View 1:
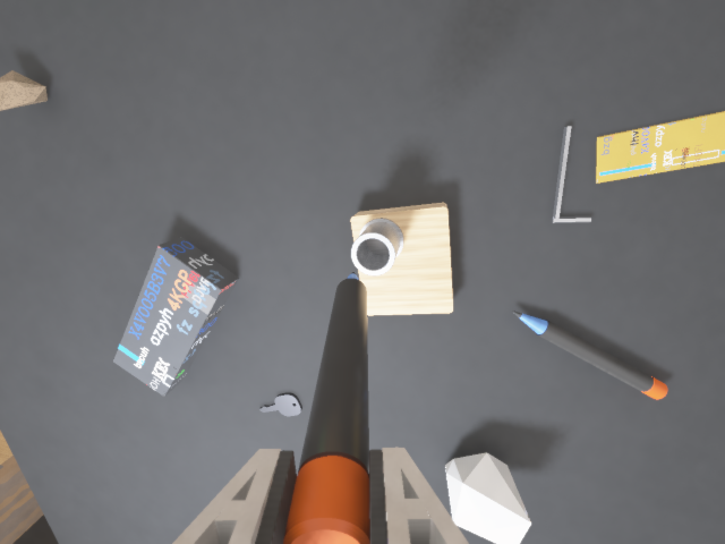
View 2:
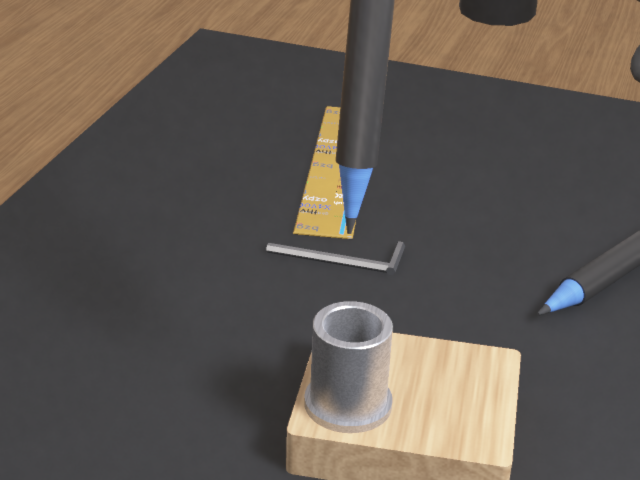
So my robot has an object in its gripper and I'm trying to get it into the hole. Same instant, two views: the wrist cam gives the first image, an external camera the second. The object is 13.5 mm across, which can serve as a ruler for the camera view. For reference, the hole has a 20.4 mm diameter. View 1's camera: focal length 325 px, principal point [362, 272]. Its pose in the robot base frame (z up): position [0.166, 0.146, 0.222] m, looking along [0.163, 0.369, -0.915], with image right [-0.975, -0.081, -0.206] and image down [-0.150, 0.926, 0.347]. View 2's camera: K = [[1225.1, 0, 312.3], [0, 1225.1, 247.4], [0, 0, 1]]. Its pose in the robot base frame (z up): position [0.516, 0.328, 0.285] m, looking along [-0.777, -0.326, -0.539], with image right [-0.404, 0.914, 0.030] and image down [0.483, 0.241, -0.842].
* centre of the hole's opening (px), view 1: [372, 254]

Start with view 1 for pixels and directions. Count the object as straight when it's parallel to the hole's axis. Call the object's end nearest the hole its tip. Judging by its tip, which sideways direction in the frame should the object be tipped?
Right

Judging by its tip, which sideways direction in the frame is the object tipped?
Left
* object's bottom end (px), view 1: [353, 273]
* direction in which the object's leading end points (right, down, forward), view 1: [0.01, -0.34, 0.94]
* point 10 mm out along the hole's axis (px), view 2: [354, 300]
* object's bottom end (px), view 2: [349, 233]
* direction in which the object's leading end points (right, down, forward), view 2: [-0.08, 0.93, 0.36]
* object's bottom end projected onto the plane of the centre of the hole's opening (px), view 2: [344, 327]

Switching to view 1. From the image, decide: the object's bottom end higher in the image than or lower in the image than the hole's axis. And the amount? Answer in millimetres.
2.1 mm higher
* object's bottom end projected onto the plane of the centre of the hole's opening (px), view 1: [367, 251]
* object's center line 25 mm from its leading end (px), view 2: [356, 160]
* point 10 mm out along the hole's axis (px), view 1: [369, 260]
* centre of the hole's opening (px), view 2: [352, 323]
